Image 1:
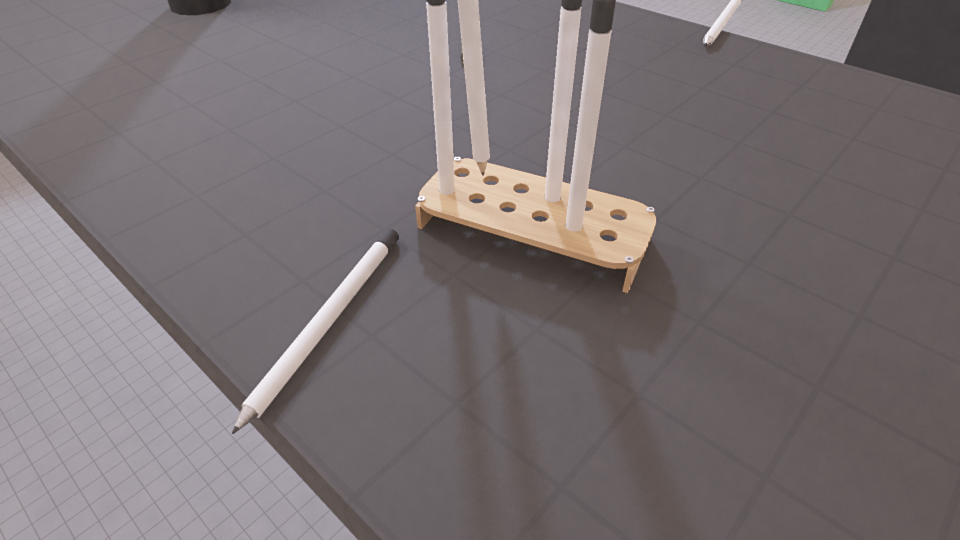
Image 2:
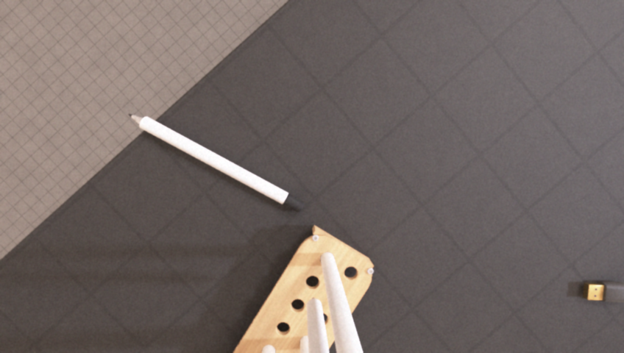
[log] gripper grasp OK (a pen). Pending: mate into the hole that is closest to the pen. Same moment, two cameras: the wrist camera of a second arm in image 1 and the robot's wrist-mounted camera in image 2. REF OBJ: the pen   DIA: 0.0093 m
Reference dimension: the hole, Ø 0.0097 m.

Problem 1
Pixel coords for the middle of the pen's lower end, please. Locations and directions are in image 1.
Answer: (483, 175)

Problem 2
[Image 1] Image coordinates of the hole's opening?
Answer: (477, 198)

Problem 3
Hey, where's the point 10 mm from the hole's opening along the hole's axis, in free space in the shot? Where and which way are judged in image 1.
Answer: (476, 183)

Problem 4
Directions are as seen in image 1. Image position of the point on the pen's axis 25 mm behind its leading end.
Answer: (479, 136)

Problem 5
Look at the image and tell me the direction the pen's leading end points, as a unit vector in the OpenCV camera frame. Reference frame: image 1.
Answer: [0.08, 0.72, 0.69]

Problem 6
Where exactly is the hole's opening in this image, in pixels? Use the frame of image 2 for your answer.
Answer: (312, 282)

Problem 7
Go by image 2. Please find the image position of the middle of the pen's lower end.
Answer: (313, 298)

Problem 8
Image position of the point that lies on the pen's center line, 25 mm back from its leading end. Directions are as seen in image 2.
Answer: (315, 316)

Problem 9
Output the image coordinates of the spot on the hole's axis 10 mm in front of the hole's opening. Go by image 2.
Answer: (312, 288)

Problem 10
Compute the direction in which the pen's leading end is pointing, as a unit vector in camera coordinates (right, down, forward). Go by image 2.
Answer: [-0.04, 0.00, 1.00]

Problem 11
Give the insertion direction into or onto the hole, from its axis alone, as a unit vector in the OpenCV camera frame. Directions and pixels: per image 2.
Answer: [-0.03, -0.07, 1.00]

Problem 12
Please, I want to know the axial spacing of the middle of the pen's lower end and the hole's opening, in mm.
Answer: 15.5

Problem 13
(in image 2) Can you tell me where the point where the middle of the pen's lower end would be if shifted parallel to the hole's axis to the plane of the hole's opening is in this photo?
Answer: (312, 287)

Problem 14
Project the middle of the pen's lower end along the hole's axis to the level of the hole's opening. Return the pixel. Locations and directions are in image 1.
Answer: (483, 197)

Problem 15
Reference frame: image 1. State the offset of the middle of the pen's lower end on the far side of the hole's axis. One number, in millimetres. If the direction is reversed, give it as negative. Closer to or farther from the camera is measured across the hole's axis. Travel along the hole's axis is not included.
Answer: +0.4

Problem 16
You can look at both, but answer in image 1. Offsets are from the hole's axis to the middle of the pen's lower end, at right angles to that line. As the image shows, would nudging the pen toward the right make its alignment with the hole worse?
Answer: Yes

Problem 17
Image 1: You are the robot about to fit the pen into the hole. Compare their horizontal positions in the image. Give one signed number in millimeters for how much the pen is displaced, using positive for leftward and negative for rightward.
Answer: -3.6 mm

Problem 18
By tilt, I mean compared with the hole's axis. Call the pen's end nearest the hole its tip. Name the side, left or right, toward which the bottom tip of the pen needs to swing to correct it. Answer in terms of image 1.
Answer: left

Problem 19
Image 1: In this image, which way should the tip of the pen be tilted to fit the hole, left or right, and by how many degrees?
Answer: Left, 4 degrees
